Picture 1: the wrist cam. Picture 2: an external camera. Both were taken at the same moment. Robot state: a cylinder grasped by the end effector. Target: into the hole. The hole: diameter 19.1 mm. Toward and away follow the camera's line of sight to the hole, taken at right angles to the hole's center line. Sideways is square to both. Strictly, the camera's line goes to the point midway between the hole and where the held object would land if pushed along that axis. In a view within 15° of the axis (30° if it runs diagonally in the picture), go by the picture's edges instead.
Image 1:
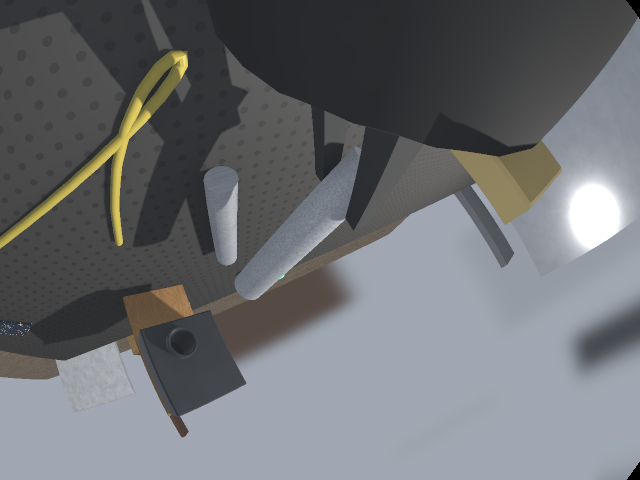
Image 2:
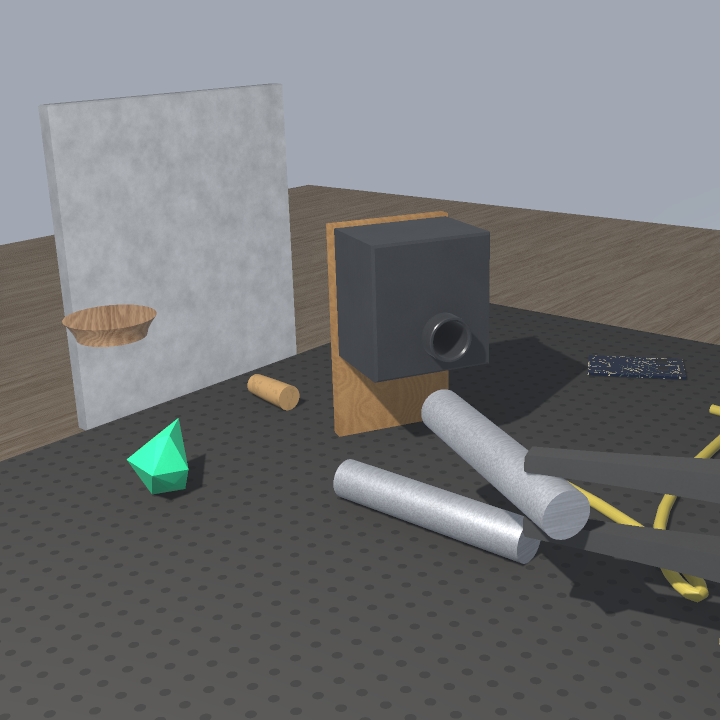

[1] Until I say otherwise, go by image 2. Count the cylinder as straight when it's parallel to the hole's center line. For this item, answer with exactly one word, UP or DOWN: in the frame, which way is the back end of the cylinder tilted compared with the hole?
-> DOWN

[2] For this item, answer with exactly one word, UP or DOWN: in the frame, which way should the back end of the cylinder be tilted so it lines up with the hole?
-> UP

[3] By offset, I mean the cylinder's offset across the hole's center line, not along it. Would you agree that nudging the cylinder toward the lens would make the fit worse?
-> Yes

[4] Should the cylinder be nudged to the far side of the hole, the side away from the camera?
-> Yes

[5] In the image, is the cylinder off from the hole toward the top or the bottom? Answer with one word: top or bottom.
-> bottom
